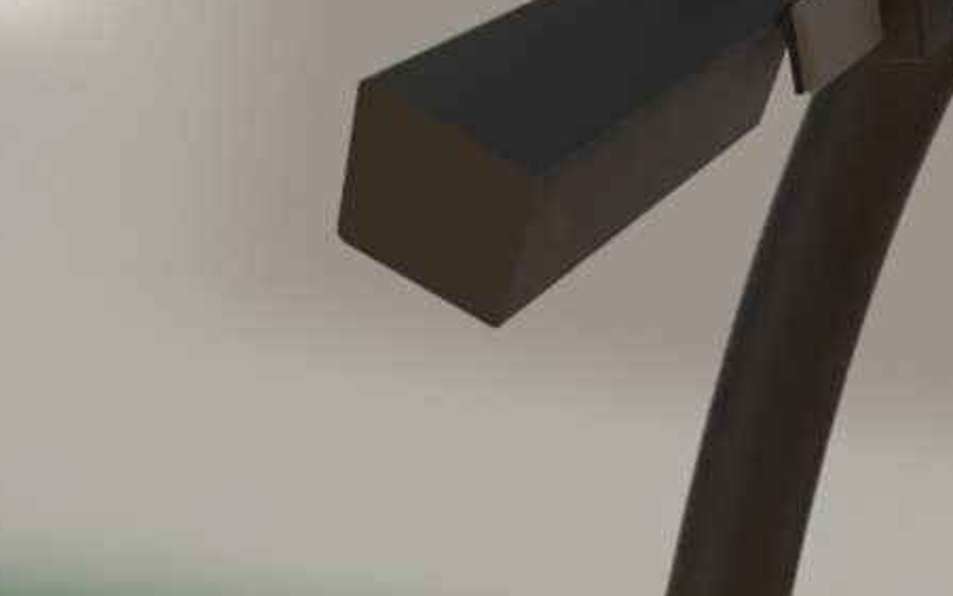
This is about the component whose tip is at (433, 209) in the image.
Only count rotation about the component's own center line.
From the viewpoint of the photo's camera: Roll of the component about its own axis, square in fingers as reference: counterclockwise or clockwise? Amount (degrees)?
clockwise, 30.9°
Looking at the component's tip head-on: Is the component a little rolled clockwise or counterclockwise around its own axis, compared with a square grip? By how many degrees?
clockwise, 30.9°
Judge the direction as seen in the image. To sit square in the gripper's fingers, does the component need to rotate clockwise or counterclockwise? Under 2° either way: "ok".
counterclockwise
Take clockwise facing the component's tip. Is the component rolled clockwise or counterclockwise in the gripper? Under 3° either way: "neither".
clockwise
